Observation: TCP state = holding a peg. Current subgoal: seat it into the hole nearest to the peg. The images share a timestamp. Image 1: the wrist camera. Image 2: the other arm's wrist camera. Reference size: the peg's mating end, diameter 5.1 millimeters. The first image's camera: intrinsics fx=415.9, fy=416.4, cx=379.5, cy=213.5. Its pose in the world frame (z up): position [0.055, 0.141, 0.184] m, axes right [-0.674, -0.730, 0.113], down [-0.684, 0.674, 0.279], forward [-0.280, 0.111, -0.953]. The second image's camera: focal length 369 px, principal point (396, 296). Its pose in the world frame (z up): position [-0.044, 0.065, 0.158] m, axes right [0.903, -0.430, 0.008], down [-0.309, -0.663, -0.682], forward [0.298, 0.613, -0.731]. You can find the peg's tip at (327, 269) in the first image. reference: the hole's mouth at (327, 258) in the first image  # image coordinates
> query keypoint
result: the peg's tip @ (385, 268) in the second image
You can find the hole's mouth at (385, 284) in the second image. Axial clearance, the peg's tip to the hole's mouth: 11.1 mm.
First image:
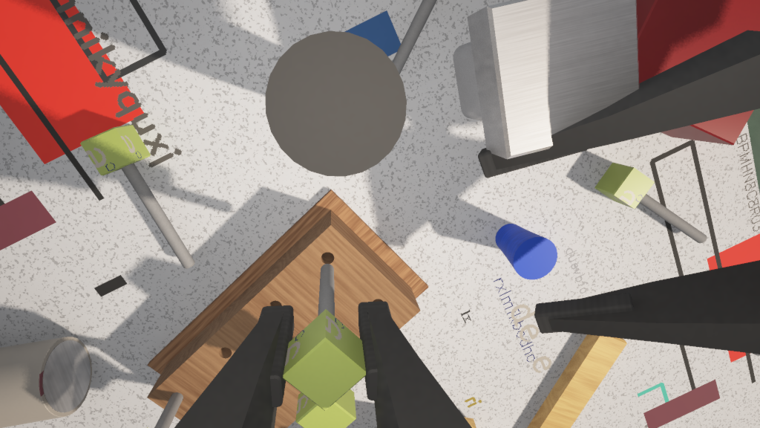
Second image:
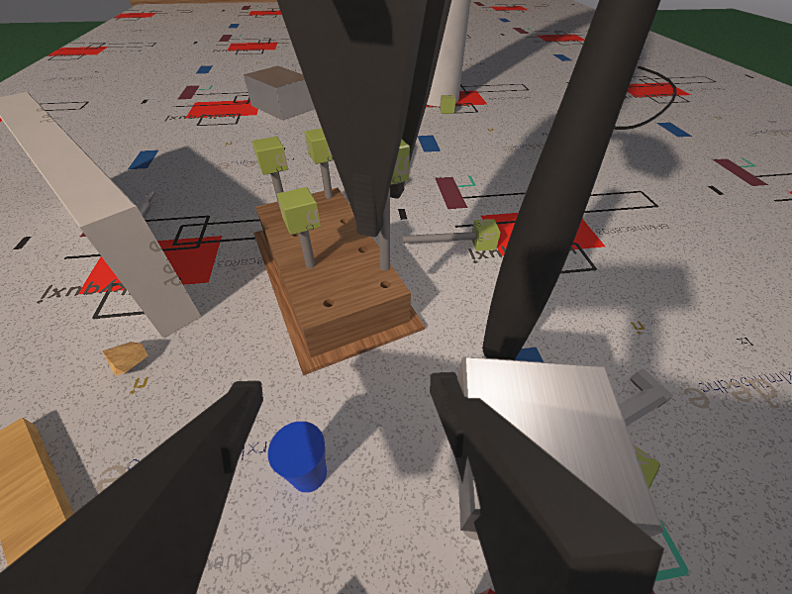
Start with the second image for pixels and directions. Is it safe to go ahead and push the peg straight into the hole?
Yes. It's lined up and straight, so guide it straight in.
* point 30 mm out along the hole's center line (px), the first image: (327, 291)
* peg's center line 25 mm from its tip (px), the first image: (326, 300)
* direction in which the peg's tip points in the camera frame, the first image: [-0.11, -0.28, 0.95]
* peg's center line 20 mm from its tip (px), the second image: (384, 235)
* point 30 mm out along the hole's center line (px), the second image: (384, 237)
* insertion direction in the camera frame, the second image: [-0.01, 0.68, 0.73]
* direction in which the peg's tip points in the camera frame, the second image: [-0.01, 0.68, 0.73]
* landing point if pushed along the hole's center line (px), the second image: (385, 284)
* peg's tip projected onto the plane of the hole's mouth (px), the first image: (327, 258)
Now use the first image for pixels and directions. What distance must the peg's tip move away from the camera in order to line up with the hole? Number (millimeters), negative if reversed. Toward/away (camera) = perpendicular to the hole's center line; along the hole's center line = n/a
0.0
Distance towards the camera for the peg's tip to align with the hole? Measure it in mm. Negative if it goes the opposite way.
0.0
